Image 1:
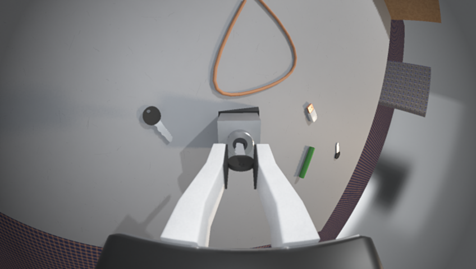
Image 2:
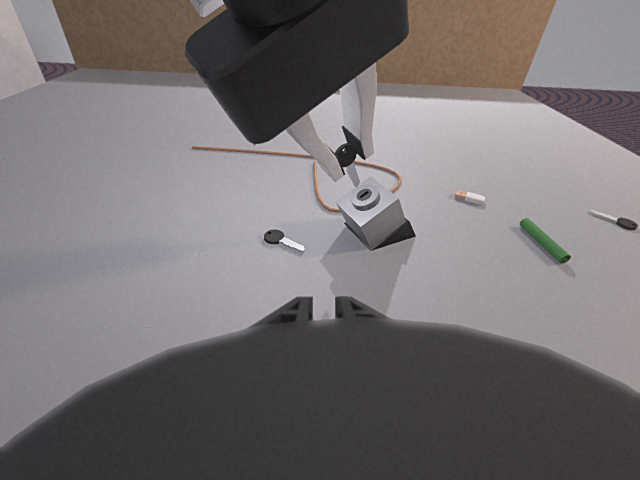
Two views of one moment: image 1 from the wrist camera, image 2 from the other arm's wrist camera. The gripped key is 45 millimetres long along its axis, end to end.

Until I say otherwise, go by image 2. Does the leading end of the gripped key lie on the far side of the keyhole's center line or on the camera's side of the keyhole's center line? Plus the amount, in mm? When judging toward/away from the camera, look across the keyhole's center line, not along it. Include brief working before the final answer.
Image 2: leading end at (356, 186), keyhole at (364, 194)
Image 1: leading end at (237, 144), keyhole at (240, 144)
Let g be the gap along the axis, d the offset away from image 2's camera, and s the offset to the right in image 2
s ≈ -3.4 mm
In image 2 it looks 9.9 mm out along the axis: 0.72 g + 0.69 d + 0.01 s = 9.9
In image 1 it looks -0.3 mm out along the axis: 0.38 g - 0.87 d + 0.31 s = -0.3
Solving: g = 10.3 mm, d = 3.6 mm
Answer: 3.6 mm to the far side
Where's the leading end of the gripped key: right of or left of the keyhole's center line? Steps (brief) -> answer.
Leading end at (356, 186), keyhole at (364, 194)
Gap along the axis ≈ 10.2 mm
Pushed straight in, it lands at (359, 193)
Its miss has a component of 3.7 px left
Scale that way ≈ 1.1 px/mm
Offset = 3.7 / 1.1 = 3.4 mm
Answer: left
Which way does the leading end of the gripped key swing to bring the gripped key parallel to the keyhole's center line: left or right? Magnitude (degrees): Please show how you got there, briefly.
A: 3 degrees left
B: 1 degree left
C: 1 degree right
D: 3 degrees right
Leading end at (356, 186)
30 mm back along its center line: (347, 160)
If it were straight, that would be at (345, 161)
The difference has a component of 2.0 px right
At about 1.21 px/mm, that's 2.0 / 1.21 = 1.7 mm
Its back end leans asin(1.7 / 30) = 3° that way, so its leading end points left
Answer: D
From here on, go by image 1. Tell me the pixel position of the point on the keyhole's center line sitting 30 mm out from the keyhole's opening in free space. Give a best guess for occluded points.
(240, 158)
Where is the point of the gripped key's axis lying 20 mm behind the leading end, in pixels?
(239, 153)
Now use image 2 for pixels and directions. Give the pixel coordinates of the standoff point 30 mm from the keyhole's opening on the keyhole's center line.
(354, 171)
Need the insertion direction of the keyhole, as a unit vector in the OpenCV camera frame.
[0.38, 0.57, 0.73]
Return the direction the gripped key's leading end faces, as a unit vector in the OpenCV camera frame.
[0.33, 0.60, 0.73]
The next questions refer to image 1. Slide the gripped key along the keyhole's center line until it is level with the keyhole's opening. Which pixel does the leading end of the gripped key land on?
(237, 140)
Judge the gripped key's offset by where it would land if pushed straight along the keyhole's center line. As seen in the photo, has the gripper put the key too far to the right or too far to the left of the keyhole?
It has put it too far to the left.
